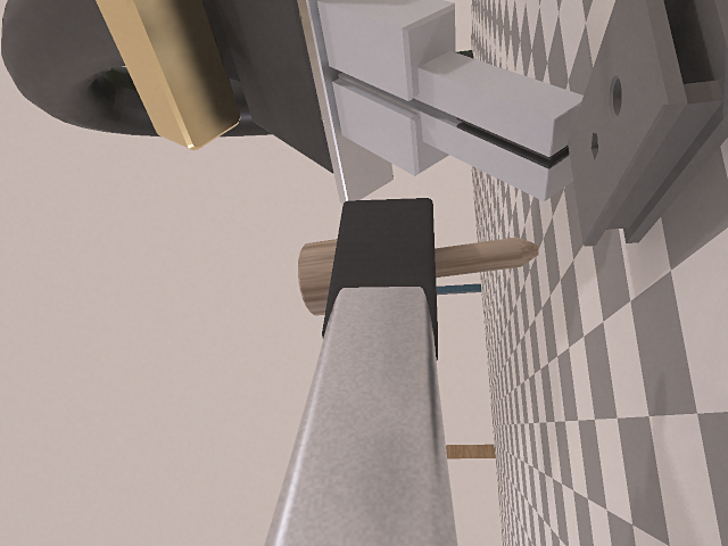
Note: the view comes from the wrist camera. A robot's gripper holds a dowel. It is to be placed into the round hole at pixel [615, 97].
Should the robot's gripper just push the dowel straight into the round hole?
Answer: Not yet. Tilt the dowel's tail end 4° toward the top of the picture and 3° toward the viewer, pivoting on its tip. Shift the dowel 2.4 cm toward the top of the picture and 0.6 cm toward the viewer. Then slide it straight in.
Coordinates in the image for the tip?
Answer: [537, 249]
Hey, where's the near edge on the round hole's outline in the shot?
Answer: [620, 94]
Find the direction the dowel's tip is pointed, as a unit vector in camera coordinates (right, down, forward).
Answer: [0.97, -0.13, -0.22]
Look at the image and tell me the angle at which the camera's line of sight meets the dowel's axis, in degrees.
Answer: 85°
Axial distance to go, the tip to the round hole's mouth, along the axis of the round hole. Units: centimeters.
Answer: 1.2 cm
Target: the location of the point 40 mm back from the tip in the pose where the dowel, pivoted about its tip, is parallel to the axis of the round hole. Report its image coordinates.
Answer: [316, 265]
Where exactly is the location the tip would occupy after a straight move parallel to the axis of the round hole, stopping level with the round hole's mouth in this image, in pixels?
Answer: [608, 244]
